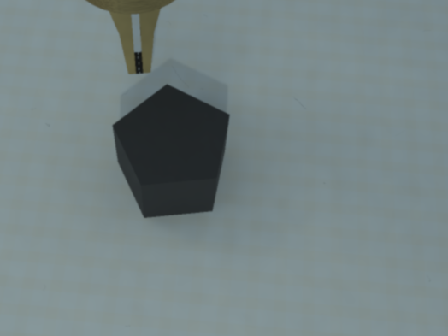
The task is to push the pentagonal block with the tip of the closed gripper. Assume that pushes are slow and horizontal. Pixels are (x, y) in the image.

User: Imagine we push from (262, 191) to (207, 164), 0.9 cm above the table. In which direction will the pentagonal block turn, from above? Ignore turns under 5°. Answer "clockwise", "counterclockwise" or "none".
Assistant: counterclockwise
